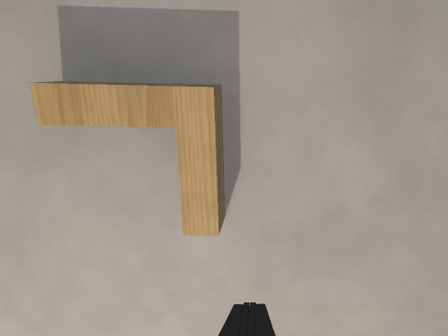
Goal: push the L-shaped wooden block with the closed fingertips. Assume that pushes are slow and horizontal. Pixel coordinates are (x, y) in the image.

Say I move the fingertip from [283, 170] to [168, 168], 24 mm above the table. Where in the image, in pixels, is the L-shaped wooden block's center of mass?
[163, 134]

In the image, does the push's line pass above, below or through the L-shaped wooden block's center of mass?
Below it

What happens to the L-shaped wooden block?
It slides, and turns clockwise by about 20° (seen from above).
